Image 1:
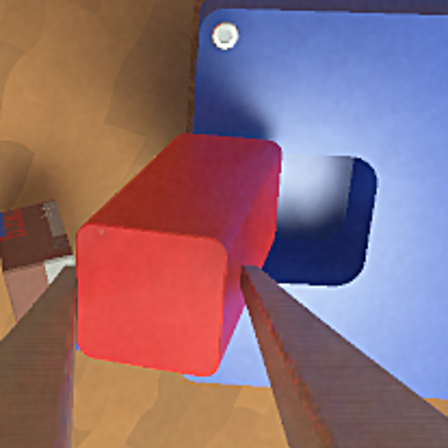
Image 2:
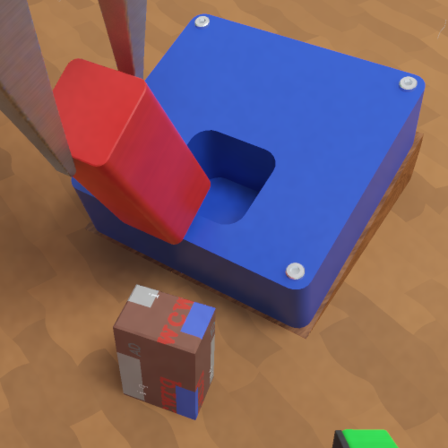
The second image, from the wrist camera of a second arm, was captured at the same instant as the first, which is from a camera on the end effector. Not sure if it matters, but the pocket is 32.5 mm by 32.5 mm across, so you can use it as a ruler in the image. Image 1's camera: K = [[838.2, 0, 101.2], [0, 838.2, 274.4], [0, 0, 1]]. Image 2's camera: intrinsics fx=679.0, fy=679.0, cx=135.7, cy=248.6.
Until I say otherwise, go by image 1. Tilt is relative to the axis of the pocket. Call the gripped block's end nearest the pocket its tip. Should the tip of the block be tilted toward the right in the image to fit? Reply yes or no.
no
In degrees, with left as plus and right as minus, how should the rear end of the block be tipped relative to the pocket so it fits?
-12°
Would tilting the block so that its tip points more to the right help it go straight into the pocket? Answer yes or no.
no
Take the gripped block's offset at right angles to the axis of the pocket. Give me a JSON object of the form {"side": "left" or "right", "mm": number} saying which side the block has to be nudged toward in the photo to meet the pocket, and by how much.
{"side": "right", "mm": 15}
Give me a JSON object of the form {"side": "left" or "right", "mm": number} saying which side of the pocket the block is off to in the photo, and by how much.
{"side": "left", "mm": 15}
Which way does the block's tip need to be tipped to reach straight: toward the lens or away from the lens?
Toward the lens, by 4°.
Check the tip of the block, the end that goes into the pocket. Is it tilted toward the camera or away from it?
Away from it
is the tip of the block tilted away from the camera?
yes
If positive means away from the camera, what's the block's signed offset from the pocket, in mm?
-13 mm
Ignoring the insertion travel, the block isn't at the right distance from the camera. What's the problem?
It's too close to the camera.
